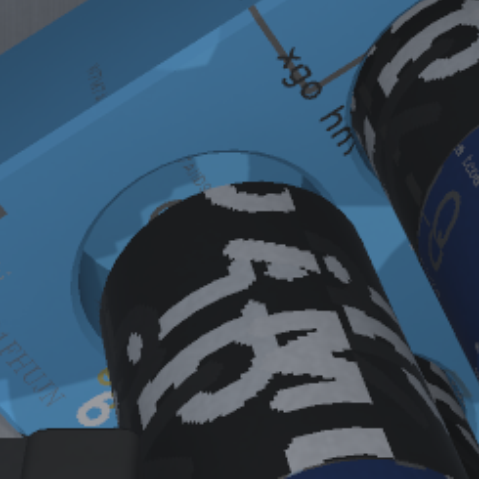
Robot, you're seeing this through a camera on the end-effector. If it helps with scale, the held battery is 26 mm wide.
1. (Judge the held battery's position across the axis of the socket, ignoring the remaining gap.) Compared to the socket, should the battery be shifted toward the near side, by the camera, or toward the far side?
Toward the far side, 6 mm.
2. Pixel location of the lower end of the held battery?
[236, 295]
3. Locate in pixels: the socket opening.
[211, 270]
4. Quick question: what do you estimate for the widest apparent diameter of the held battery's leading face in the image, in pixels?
277 px
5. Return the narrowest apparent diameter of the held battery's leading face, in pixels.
214 px
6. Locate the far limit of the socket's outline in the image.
[241, 366]
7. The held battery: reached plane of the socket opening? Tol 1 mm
no
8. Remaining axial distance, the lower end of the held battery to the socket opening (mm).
12 mm
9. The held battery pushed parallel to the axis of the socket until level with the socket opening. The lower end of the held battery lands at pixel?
[212, 220]
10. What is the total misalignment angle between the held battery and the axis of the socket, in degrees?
0.0°
